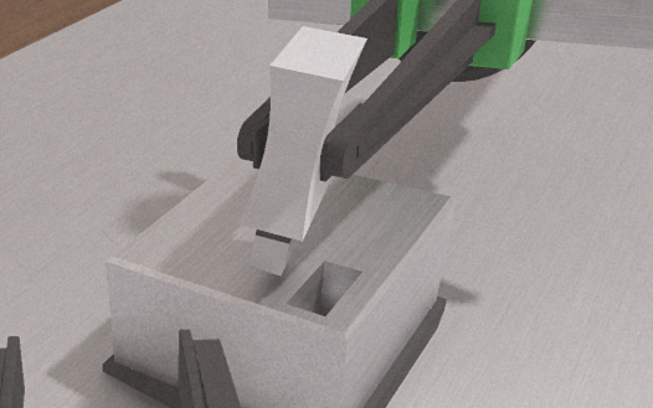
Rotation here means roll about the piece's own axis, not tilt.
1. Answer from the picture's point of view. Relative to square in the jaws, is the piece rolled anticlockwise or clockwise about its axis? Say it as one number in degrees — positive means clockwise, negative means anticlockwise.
-14
